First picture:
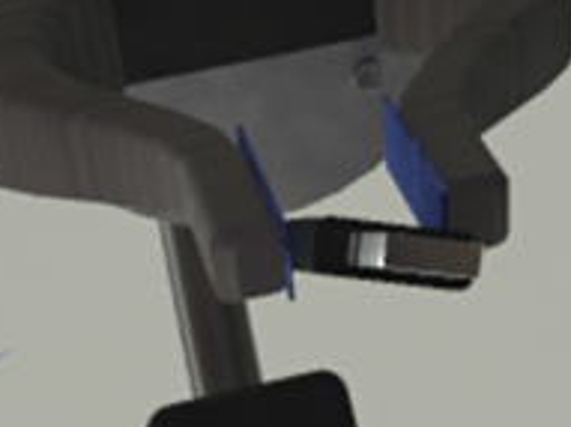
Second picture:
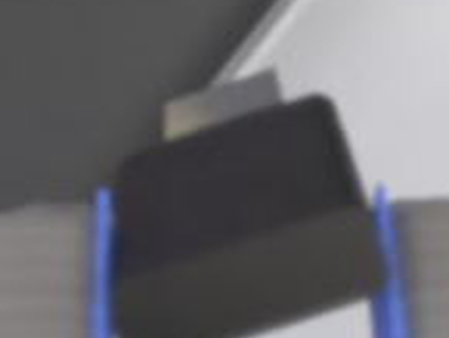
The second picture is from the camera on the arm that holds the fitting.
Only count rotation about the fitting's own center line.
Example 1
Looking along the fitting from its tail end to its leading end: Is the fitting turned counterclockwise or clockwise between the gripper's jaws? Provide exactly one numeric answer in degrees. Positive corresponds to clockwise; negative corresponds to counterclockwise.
-18.4
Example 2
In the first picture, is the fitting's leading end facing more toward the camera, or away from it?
Toward
